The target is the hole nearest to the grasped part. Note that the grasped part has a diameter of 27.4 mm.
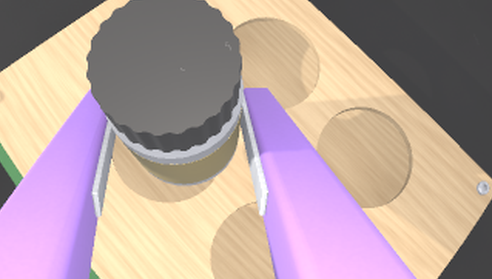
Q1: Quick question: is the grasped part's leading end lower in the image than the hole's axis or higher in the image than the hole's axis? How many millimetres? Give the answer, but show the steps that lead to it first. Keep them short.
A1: Leading end at (185, 135), hole at (167, 147)
Gap along the axis ≈ 16.5 mm
Pushed straight in, it lands at (183, 150)
Its miss has a component of 3.0 px down in the image
Scale that way ≈ 3.25 px/mm
Offset = 3.0 / 3.25 = 0.9 mm
So: Lower, 0.9 mm
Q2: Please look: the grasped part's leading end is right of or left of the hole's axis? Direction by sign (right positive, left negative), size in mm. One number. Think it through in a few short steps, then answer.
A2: Leading end at (185, 135), hole at (167, 147)
Gap along the axis ≈ 16.5 mm
Pushed straight in, it lands at (183, 150)
Its miss has a component of 16.0 px right
Scale that way ≈ 3.41 px/mm
Offset = 16.0 / 3.41 = 4.7 mm
So: 4.7
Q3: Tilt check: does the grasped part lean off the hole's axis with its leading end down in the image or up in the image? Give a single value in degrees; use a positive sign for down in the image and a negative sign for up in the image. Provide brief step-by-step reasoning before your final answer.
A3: Leading end at (185, 135)
30 mm back along its center line: (174, 97)
If it were straight, that would be at (191, 95)
The difference has a component of 2.6 px down in the image
At about 4.63 px/mm, that's 2.6 / 4.63 = 0.6 mm
Its top leans asin(0.6 / 30) = 1° that way, so its leading end points up in the image
So: -1
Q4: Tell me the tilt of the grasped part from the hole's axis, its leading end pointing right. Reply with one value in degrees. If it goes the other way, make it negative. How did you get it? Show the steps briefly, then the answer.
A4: Leading end at (185, 135)
30 mm back along its center line: (174, 97)
If it were straight, that would be at (191, 95)
The difference has a component of 17.5 px left
At about 4.97 px/mm, that's 17.5 / 4.97 = 3.5 mm
Its top leans asin(3.5 / 30) = 7° that way, so its leading end points right
So: 7
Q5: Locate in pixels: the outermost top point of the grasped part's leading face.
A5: (186, 94)
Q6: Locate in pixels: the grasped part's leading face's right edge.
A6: (230, 135)
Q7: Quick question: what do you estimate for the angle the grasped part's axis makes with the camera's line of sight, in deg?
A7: 15°
